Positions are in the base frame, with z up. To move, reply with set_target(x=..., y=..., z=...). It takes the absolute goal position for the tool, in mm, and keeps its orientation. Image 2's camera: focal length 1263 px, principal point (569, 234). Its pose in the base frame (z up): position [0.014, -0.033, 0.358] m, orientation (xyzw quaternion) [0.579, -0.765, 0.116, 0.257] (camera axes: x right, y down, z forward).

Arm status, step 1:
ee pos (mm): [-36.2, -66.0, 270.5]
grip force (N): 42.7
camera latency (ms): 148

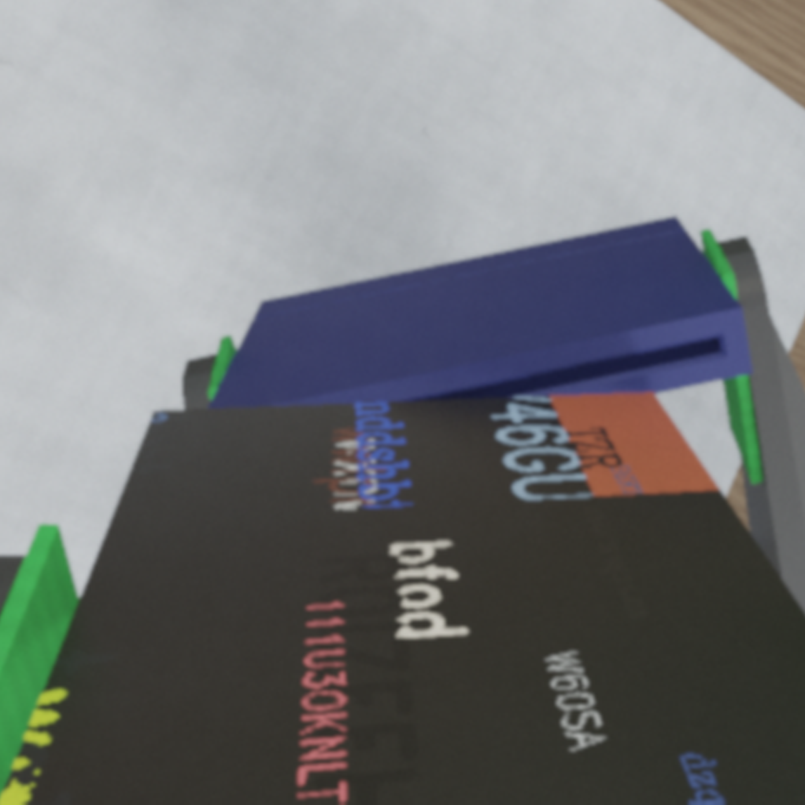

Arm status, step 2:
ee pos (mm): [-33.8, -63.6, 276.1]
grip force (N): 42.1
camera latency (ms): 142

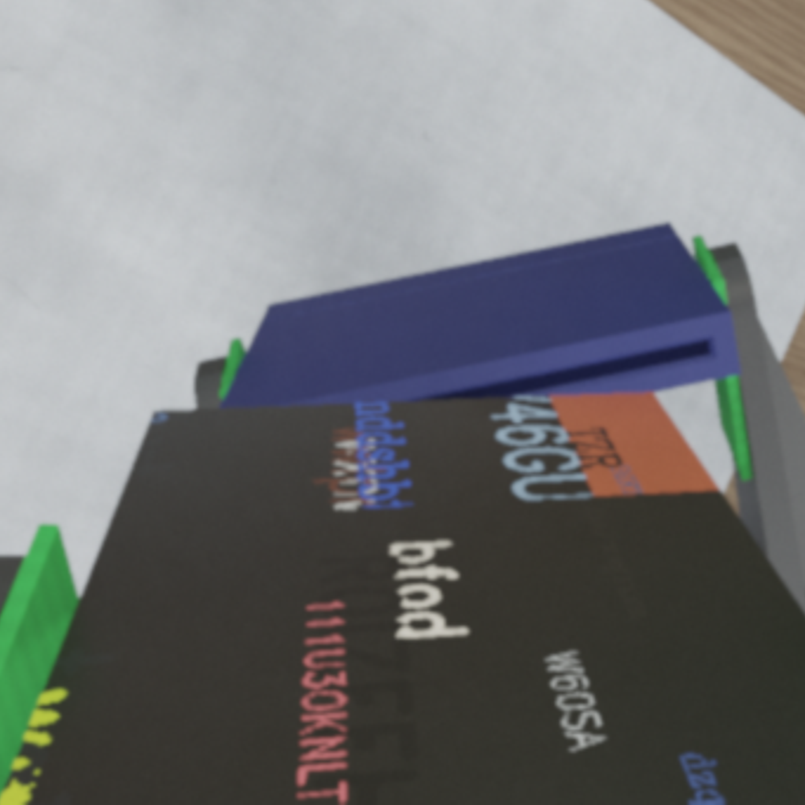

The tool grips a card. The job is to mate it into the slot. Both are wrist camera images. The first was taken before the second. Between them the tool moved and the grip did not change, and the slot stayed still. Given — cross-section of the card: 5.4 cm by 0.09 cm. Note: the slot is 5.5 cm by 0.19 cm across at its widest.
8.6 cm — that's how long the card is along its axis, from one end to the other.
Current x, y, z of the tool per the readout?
[-33.8, -63.6, 276.1]
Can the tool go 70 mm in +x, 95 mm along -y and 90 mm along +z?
set_target(x=36.2, y=-158.6, z=366.1)
